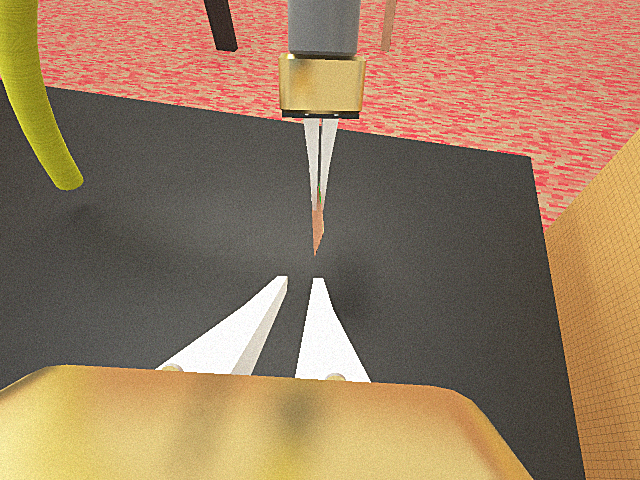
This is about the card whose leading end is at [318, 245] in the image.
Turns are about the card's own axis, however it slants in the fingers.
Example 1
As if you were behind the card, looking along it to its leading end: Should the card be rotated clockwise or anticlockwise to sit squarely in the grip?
Clockwise

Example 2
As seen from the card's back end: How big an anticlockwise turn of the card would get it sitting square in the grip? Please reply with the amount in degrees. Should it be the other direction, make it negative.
-9

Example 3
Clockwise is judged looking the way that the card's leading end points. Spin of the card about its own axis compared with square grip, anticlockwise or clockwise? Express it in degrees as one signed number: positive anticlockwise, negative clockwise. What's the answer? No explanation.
9
